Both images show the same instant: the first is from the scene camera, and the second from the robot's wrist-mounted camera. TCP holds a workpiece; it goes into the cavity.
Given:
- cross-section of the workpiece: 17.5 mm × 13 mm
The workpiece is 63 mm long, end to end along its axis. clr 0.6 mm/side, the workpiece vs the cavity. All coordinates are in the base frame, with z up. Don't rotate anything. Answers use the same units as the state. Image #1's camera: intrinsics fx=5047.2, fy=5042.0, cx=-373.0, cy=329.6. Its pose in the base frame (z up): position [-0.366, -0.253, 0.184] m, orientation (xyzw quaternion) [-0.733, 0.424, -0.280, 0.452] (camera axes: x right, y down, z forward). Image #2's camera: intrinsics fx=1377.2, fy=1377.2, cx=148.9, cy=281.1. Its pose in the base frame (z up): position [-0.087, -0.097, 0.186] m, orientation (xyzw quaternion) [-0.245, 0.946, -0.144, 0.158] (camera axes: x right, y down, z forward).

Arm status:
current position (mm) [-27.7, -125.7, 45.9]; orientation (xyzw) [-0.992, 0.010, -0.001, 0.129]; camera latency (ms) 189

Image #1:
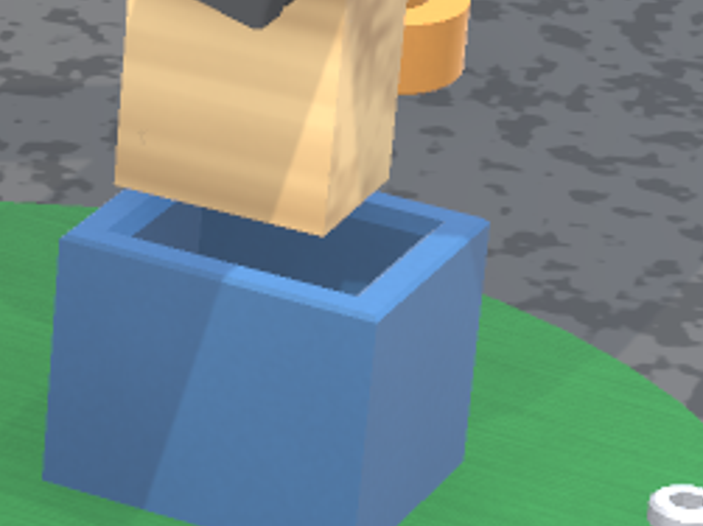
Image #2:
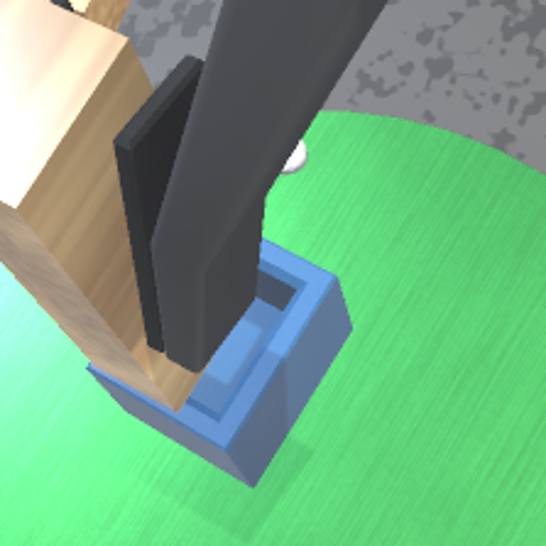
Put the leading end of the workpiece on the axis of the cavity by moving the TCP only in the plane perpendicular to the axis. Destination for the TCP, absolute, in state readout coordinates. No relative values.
[-30.9, -129.2, 45.9]
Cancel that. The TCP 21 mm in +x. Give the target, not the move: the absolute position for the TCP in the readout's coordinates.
[-6.7, -125.7, 45.9]
